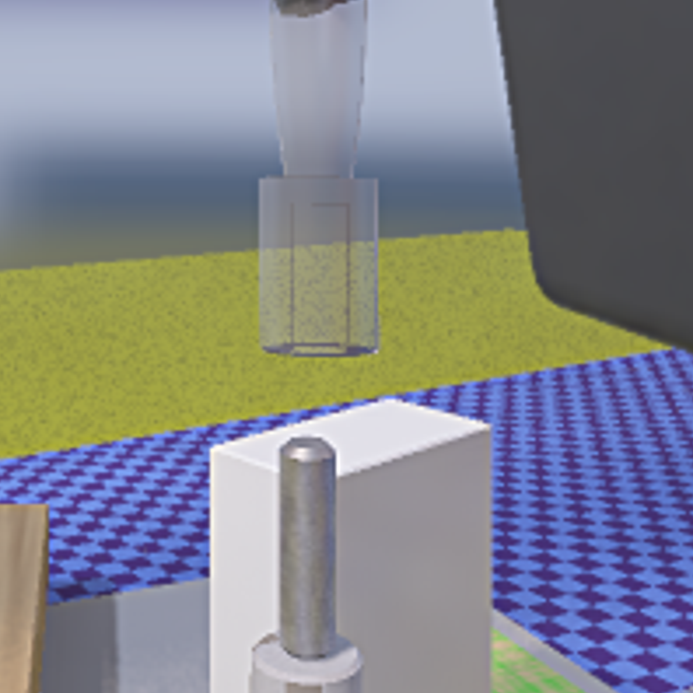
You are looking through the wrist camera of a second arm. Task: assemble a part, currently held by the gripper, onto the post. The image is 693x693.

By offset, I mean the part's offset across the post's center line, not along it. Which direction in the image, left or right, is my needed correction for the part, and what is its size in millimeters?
Left, 1.3 mm
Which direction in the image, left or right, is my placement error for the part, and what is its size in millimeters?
Right, 1.3 mm
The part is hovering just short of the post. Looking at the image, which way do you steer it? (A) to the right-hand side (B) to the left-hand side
B
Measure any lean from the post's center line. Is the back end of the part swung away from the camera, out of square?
Yes
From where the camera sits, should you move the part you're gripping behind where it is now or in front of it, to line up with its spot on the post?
In front
